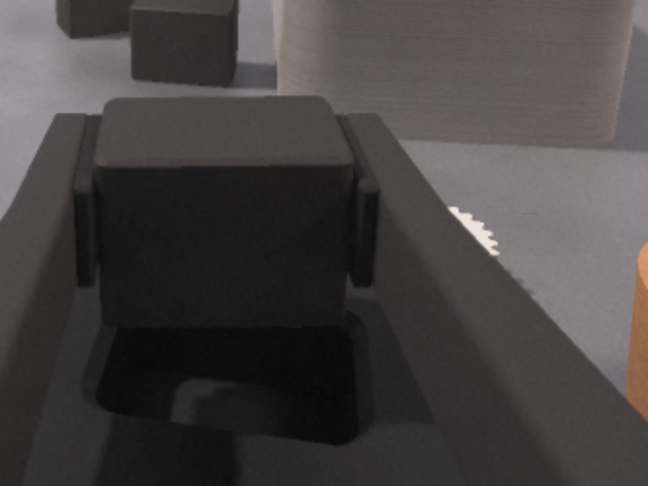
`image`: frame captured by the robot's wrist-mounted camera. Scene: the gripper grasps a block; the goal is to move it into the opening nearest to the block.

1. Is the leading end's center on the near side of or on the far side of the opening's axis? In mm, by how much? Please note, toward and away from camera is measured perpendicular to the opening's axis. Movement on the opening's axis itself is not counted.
far side, 4.0 mm

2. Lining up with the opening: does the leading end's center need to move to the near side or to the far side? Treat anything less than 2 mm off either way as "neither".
near side

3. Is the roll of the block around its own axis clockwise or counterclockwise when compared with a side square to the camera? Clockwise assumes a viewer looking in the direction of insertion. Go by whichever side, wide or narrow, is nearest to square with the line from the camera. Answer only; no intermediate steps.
counterclockwise

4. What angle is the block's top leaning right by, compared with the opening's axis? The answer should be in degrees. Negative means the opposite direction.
-1

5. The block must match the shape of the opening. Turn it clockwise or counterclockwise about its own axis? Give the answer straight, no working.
clockwise

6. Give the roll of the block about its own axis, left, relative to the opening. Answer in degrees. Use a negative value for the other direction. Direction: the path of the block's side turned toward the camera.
-10

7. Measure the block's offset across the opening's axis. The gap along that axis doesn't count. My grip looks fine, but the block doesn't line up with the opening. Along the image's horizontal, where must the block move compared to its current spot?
To the right of it.

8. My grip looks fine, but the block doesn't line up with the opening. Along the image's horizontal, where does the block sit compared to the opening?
To the left of it.
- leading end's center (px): (219, 283)
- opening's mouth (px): (229, 354)
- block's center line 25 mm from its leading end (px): (219, 125)
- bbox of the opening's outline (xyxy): [89, 289, 360, 436]
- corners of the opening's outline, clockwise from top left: (126, 289), (353, 316), (360, 436), (89, 397)
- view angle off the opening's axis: 48 degrees
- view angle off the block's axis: 53 degrees
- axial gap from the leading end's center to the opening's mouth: 8.7 mm
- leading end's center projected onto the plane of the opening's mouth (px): (217, 333)
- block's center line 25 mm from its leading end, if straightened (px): (222, 125)
